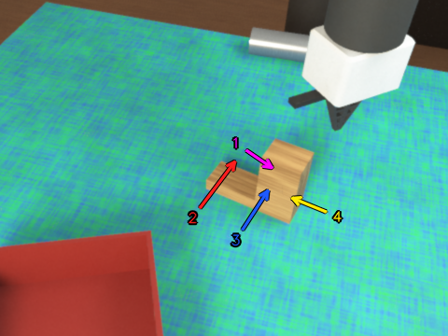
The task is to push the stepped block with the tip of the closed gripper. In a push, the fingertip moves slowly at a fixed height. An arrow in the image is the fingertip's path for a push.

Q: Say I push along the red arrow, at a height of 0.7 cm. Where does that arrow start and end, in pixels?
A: From [200, 207] to [234, 162]

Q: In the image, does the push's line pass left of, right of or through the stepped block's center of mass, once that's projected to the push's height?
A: Left of it

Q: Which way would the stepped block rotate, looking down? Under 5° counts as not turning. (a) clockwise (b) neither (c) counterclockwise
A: a
